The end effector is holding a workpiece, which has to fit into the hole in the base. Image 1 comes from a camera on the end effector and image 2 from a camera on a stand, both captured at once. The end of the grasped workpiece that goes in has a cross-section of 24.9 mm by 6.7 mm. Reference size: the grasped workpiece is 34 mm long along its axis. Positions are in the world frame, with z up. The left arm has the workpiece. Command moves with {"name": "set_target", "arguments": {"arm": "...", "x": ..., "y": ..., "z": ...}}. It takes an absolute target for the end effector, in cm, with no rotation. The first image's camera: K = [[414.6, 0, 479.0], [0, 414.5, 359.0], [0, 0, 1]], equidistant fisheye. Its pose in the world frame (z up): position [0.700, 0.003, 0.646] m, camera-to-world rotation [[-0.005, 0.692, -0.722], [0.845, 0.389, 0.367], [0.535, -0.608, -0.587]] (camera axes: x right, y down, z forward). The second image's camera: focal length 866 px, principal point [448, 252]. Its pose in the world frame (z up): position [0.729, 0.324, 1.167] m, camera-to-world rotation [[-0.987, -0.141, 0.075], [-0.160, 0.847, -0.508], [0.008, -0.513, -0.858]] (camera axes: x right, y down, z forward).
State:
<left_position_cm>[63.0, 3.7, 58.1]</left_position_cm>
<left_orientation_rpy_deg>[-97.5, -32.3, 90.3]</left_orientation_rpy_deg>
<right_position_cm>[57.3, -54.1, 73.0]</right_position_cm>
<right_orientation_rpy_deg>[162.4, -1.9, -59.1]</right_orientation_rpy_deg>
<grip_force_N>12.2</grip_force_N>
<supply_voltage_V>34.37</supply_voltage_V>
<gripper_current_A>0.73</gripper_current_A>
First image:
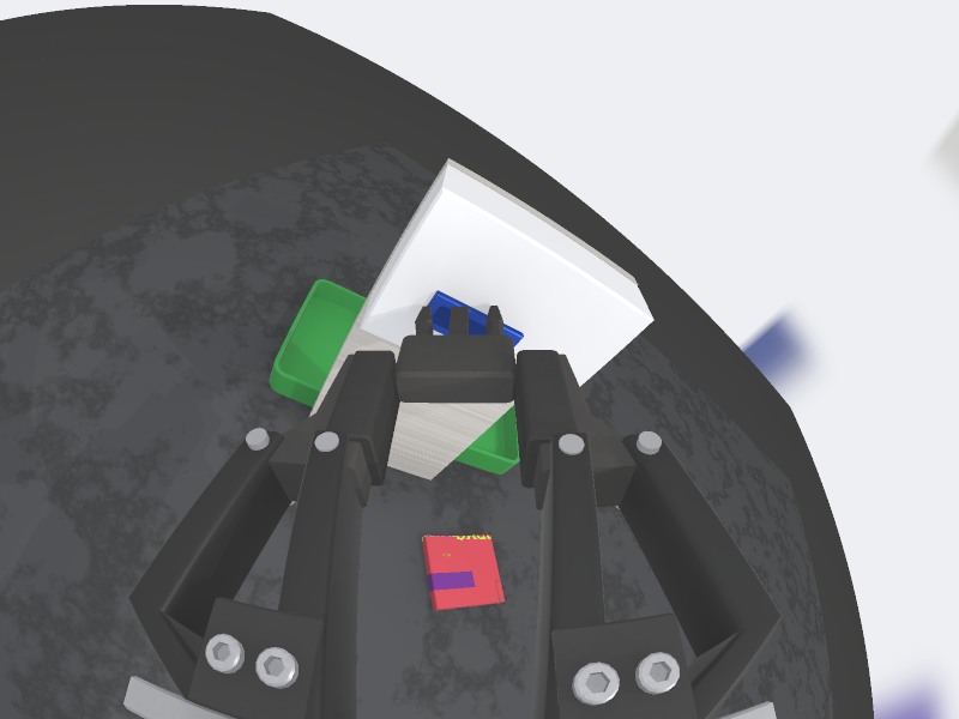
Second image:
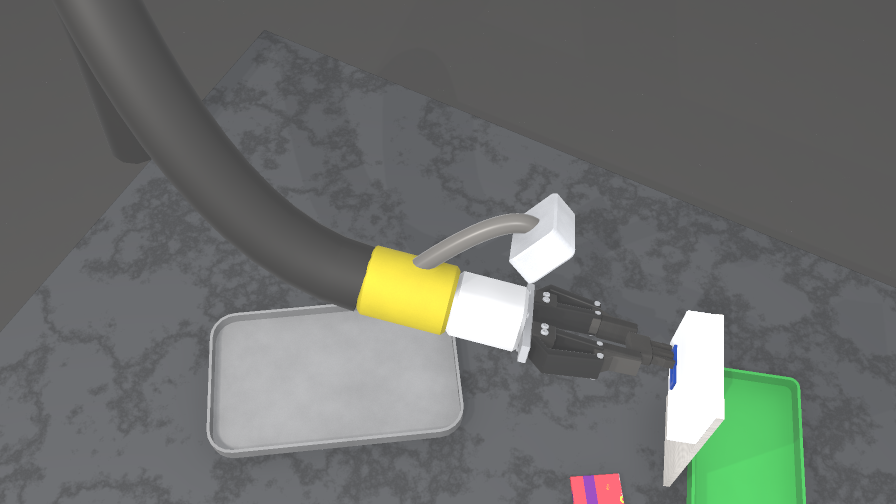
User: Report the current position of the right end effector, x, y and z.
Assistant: [57.3, -54.1, 73.0]

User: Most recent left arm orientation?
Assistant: [-97.5, -32.3, 90.3]

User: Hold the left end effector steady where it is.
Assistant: {"name": "set_target", "arguments": {"arm": "left", "x": 63.0, "y": 3.7, "z": 58.1}}
